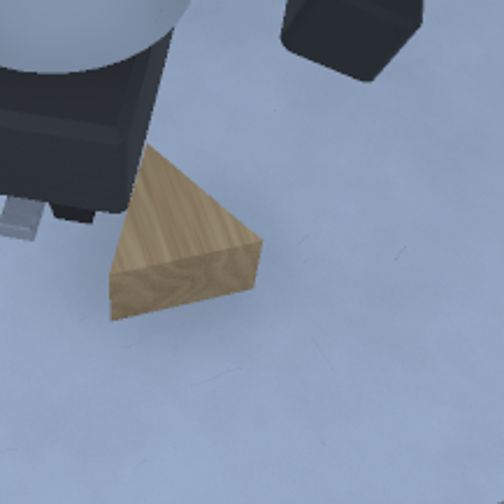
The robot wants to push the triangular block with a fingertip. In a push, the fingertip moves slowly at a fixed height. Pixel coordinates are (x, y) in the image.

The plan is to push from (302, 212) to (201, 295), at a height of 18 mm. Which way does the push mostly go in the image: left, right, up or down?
left

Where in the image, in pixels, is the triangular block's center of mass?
(171, 242)

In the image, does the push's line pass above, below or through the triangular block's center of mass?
Below it

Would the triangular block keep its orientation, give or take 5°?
No
